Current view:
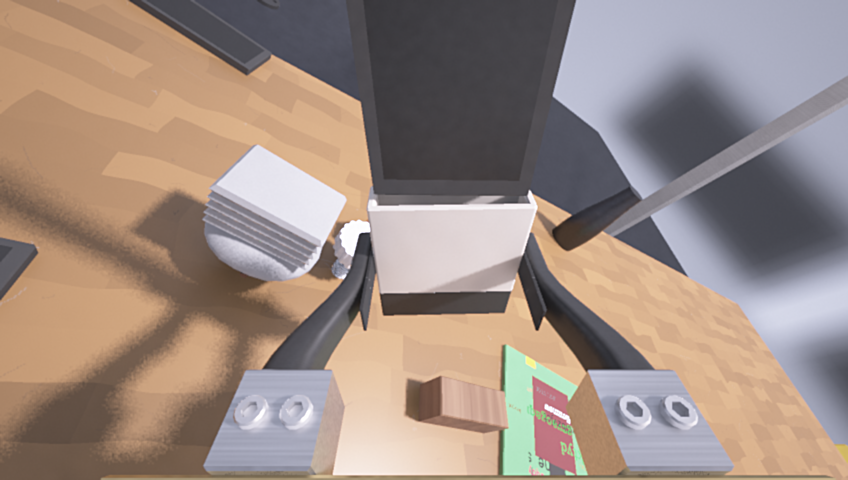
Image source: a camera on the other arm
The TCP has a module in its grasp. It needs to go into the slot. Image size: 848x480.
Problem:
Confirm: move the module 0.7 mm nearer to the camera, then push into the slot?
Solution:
Not yet. That move goes the wrong way. Turn the module 4 degrees anticlockwise, as seen from its back end. Move the module 0.7 mm further from the camera. Then slide it straight in.
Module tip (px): (449, 190)
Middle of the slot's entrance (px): (450, 195)
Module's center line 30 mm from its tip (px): (455, 64)
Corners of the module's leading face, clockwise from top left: (379, 184), (521, 185), (524, 196), (377, 194)
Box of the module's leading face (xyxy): [377, 184, 524, 196]
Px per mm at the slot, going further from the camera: 2.2
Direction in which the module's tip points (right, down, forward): [0.01, 0.73, 0.68]
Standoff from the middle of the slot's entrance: 2.2 mm
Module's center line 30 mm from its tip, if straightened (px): (458, 64)
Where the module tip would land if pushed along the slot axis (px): (449, 197)
